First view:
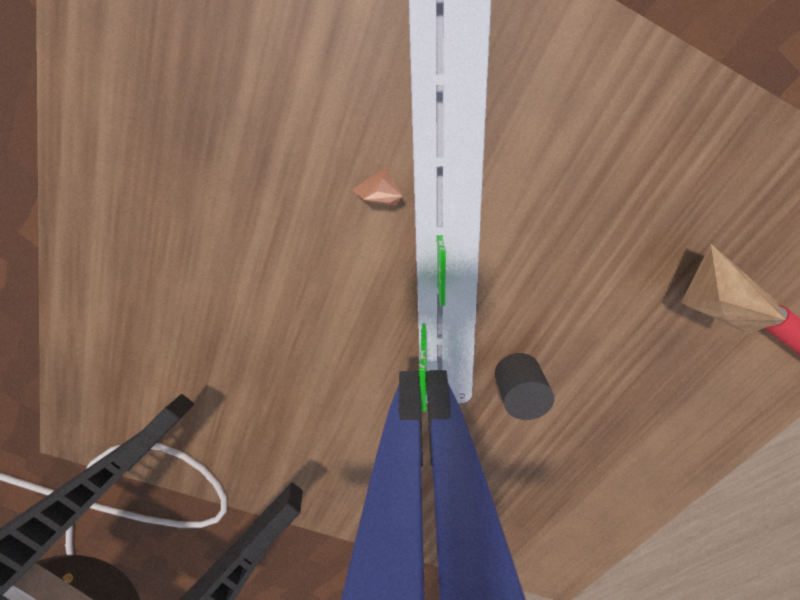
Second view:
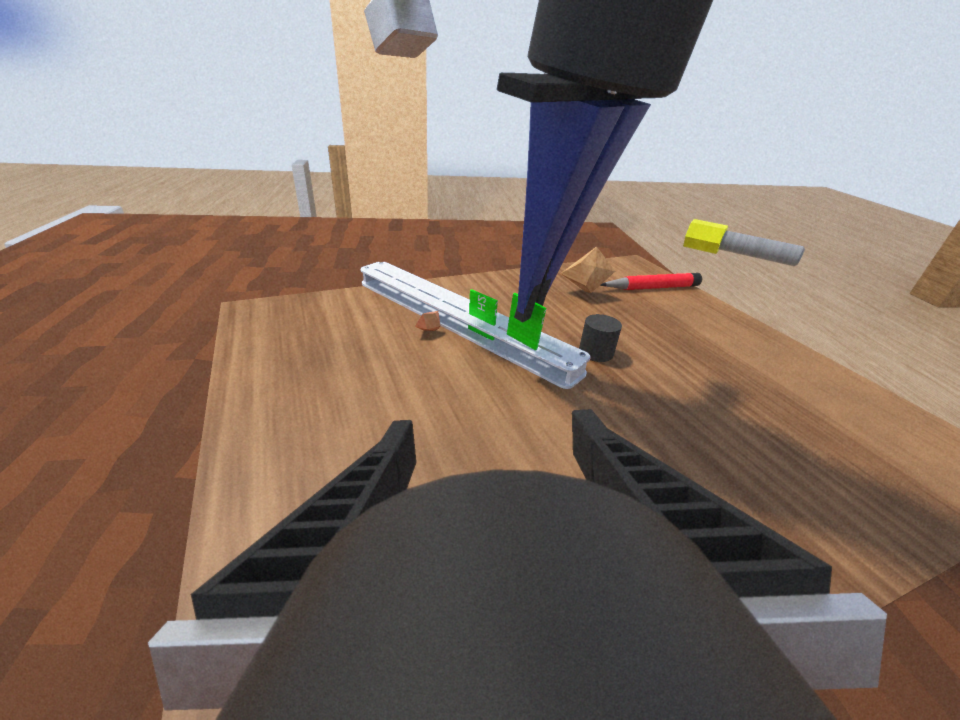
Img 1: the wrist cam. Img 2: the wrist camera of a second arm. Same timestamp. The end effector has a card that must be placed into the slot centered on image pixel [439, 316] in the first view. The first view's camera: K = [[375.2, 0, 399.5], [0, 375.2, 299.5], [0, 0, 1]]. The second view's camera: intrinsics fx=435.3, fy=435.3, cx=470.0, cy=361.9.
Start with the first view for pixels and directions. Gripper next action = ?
Swing the card's back end 3° to the right and 5° nearer to the camera, pivoting on its leading end. Shift the card 8.4 mm to the right and 12.6 mm nearer to the camera. Then push it straight in.

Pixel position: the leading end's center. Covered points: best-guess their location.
(424, 343)

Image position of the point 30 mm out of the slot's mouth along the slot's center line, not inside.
(444, 353)

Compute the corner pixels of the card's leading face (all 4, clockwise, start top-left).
(421, 323), (426, 323), (427, 362), (423, 362)

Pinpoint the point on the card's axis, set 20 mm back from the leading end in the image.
(423, 371)

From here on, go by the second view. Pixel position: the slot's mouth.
(512, 333)

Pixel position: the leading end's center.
(521, 342)

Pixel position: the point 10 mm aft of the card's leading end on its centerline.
(523, 329)

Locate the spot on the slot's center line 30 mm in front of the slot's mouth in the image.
(517, 293)

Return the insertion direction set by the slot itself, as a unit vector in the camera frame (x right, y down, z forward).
[-0.05, 0.82, 0.57]

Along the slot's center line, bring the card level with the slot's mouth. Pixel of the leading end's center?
(521, 344)

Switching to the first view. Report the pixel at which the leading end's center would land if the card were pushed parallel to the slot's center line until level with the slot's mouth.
(424, 340)
